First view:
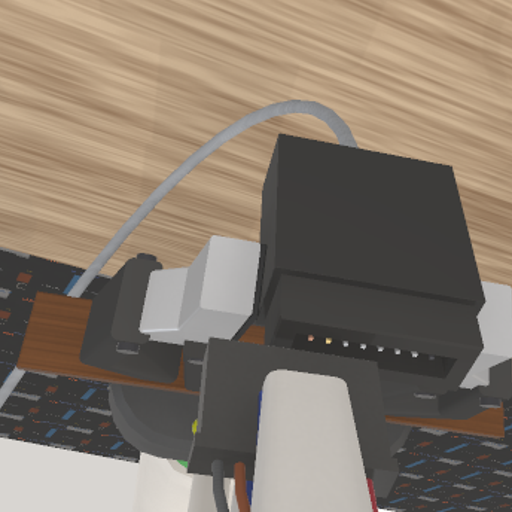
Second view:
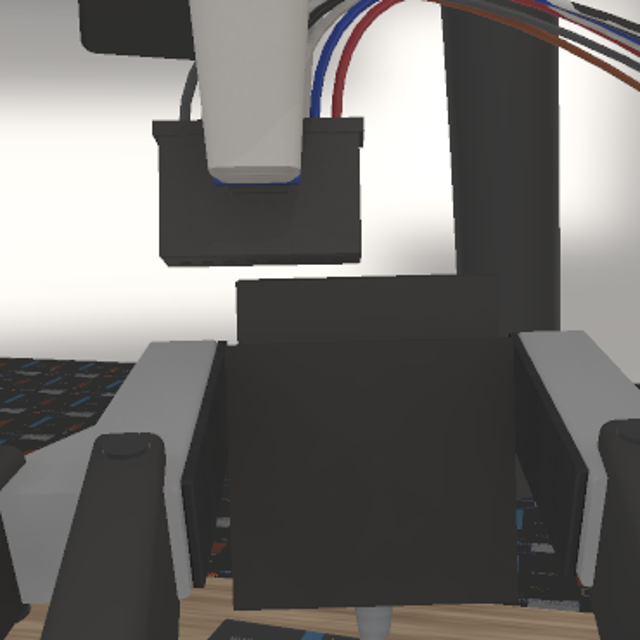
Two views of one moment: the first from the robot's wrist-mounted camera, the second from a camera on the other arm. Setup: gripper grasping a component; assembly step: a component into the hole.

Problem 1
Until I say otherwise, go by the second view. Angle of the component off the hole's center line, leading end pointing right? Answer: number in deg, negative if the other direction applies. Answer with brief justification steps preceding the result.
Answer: Leading end at [262, 261]
10 mm back along its center line: [261, 189]
If it were straight, that would be at [260, 187]
The difference has a component of 0.5 px right
At about 7.33 px/mm, that's 0.5 / 7.33 = 0.1 mm
Its rear end leans asin(0.1 / 10) = 1° that way, so its leading end points left
Answer: -1

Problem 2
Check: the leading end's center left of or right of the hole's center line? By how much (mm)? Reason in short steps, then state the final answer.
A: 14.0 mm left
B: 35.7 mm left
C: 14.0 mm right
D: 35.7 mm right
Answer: Leading end at [262, 261], hole at [365, 281]
Gap along the axis ≈ 3.0 mm
Pushed straight in, it lands at [263, 283]
Its miss has a component of 102.1 px left
Scale that way ≈ 7.31 px/mm
Offset = 102.1 / 7.31 = 14.0 mm
Answer: A

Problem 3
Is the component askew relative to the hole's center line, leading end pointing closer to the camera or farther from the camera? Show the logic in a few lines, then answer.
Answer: Leading end at [262, 261]
10 mm back along its center line: [261, 189]
If it were straight, that would be at [260, 187]
The difference has a component of 1.8 px farther from the camera
At about 1.63 px/mm, that's 1.8 / 1.63 = 1.1 mm
Its rear end leans asin(1.1 / 10) = 6° that way, so its leading end points closer to the camera
Answer: closer
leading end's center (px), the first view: [290, 359]
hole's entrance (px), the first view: [372, 356]
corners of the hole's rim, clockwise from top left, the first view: [296, 333], [457, 358], [445, 378], [287, 354]
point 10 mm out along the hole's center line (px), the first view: [378, 414]
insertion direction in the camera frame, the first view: [0.01, -0.57, 0.82]
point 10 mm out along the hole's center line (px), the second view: [363, 207]
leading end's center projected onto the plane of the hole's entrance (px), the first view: [290, 343]
